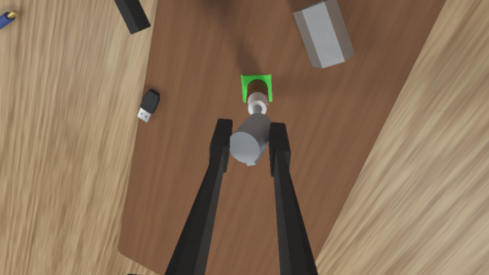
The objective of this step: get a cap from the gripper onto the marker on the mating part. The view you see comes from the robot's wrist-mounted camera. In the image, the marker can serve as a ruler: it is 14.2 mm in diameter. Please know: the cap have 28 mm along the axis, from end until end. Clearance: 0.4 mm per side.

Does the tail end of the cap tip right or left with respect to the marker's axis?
Left

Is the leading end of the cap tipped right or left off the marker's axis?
Right

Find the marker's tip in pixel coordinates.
[257, 114]

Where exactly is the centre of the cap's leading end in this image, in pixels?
[259, 126]

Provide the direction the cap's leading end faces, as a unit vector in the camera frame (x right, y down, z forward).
[0.40, -0.23, 0.89]

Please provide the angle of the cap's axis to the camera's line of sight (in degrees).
30.7°

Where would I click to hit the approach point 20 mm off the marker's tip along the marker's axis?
[257, 128]

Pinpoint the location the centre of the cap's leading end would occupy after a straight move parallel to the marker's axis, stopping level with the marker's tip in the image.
[259, 117]
